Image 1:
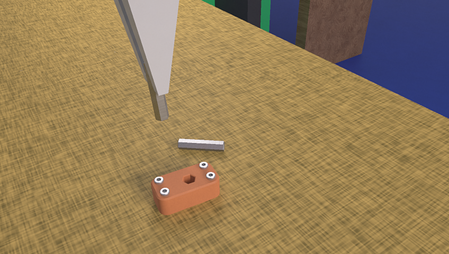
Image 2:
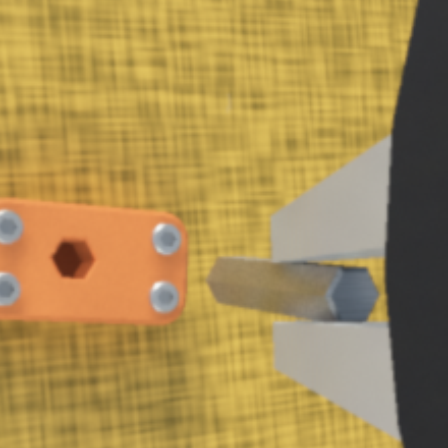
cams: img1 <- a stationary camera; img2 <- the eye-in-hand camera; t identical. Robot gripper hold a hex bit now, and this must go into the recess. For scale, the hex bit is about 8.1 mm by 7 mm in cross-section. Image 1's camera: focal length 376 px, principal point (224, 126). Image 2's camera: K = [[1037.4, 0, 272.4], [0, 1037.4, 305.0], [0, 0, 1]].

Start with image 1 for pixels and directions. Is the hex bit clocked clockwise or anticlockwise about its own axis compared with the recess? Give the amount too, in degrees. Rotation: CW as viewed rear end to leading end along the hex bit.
anticlockwise, 4 deg
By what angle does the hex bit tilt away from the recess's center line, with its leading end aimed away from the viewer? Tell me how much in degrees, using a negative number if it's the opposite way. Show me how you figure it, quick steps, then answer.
Leading end at (162, 118)
10 mm back along its center line: (159, 102)
If it were straight, that would be at (160, 103)
The difference has a component of 0.6 px away from the viewer
At about 0.94 px/mm, that's 0.6 / 0.94 = 0.6 mm
Its rear end leans asin(0.6 / 10) = 3° that way, so its leading end points toward the viewer
Final answer: -3
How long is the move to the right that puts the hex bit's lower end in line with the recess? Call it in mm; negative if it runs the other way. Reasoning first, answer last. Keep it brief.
Leading end at (162, 118), recess at (189, 178)
Gap along the axis ≈ 47.8 mm
Pushed straight in, it lands at (171, 179)
Its miss has a component of 17.8 px to the left
Scale that way ≈ 1.57 px/mm
Offset = 17.8 / 1.57 = 11.3 mm
Final answer: +11.3
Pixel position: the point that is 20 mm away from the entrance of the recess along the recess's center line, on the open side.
(186, 154)
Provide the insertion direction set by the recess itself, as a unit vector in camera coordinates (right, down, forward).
[0.02, 0.81, 0.58]
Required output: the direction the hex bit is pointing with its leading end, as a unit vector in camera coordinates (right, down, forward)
[0.09, 0.84, 0.53]
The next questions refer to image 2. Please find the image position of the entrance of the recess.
(74, 258)
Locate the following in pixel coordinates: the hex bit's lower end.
(228, 279)
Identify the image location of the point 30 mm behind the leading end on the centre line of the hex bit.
(332, 293)
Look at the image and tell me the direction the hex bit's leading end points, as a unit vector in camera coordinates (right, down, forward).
[-0.48, -0.08, 0.87]
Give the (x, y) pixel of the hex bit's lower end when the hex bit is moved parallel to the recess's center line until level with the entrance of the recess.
(126, 286)
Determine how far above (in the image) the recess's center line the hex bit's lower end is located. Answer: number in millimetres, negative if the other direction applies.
-6.2
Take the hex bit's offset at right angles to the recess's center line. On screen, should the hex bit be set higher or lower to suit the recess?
higher
